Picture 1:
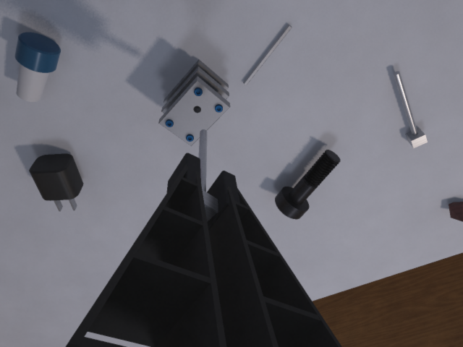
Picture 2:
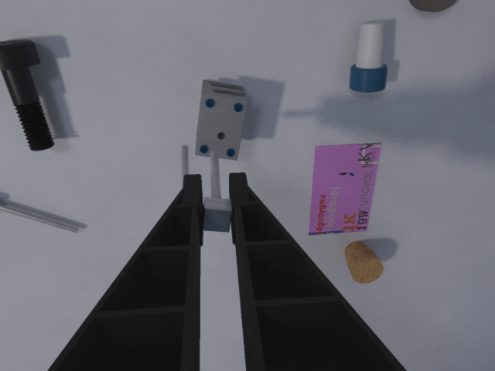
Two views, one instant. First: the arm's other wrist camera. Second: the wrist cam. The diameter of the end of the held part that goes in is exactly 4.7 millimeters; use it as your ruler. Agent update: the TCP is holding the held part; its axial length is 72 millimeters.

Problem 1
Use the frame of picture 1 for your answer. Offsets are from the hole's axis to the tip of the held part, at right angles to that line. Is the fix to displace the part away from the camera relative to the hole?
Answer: No

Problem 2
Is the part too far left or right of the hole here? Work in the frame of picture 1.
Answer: right

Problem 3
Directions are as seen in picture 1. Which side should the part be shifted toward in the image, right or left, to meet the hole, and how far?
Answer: Left, 4.9 mm

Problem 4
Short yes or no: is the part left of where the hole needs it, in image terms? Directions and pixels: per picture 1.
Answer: No
